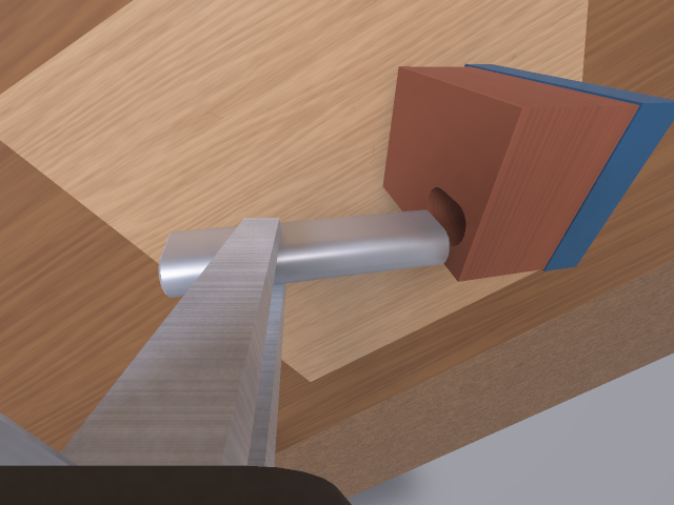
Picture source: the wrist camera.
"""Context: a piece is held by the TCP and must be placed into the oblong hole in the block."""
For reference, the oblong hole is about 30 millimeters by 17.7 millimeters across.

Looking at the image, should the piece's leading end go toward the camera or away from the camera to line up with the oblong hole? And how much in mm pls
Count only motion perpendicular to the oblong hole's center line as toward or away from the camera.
Toward, 10 mm
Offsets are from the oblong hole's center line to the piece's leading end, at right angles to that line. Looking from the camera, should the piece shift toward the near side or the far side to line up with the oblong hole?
Near side
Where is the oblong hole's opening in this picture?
(444, 215)
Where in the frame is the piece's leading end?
(433, 236)
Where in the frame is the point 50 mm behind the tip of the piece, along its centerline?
(321, 247)
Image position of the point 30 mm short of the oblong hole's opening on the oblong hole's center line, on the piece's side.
(374, 222)
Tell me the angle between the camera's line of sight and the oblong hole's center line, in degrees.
59°
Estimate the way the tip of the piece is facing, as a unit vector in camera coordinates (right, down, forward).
[0.98, -0.11, 0.19]
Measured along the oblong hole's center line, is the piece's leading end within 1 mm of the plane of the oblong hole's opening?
Yes
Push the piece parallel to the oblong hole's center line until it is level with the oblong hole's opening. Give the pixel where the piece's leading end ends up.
(434, 235)
